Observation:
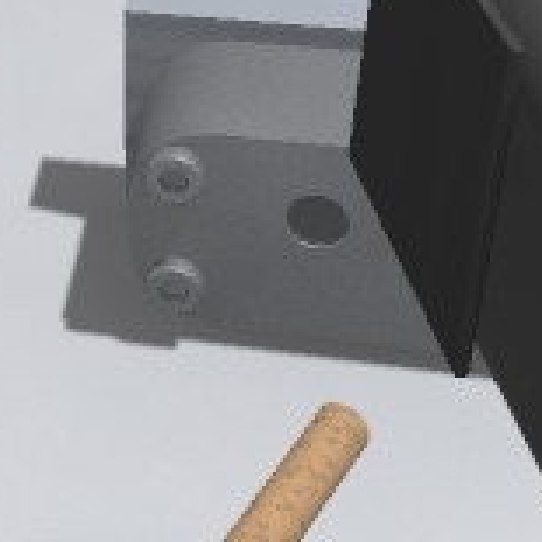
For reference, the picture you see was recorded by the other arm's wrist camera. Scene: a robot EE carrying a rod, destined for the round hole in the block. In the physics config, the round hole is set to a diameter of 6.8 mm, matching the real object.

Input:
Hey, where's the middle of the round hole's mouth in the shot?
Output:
(317, 221)
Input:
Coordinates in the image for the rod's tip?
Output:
(346, 422)
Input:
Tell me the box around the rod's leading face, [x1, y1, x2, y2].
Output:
[328, 405, 364, 439]
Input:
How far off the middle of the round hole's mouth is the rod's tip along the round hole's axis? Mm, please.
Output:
33.3 mm
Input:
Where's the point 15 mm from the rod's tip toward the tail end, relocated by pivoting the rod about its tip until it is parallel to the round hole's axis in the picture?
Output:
(342, 531)
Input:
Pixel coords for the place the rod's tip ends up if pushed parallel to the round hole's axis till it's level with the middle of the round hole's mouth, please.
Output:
(353, 224)
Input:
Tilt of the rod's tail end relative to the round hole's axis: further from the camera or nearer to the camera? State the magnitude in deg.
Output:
0 degrees
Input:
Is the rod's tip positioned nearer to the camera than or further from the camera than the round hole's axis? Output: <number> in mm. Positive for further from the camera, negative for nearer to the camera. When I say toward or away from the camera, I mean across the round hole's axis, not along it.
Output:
-0.2
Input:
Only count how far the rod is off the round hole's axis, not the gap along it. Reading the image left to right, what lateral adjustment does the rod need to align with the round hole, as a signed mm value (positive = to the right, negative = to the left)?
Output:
-4.0 mm
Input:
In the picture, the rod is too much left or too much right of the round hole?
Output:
Too much right
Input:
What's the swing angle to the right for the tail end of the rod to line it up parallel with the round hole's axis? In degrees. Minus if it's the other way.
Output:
+22
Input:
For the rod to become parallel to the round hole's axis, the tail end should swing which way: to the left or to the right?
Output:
right
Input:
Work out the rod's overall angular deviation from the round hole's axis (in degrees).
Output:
22 degrees
